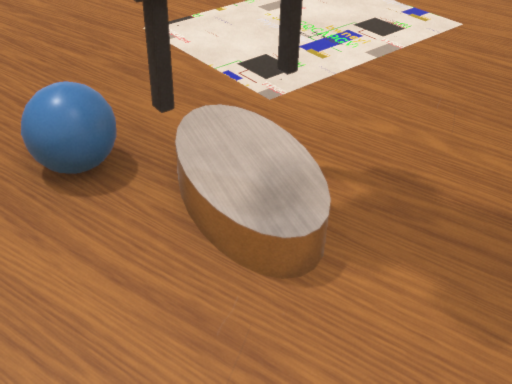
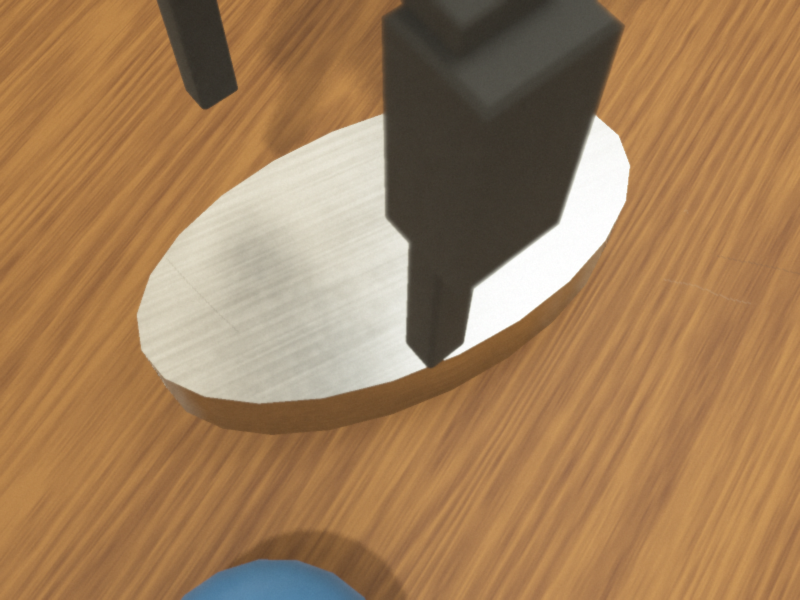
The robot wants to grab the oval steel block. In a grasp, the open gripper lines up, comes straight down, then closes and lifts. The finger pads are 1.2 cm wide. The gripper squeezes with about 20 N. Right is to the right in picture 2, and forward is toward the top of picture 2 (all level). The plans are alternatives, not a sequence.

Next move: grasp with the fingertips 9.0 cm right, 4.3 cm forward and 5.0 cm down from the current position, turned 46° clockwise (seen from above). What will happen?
It slips out as the fingers close.

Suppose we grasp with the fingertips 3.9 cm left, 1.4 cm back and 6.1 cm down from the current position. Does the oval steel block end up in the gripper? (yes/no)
no

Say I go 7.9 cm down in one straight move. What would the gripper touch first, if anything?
The oval steel block
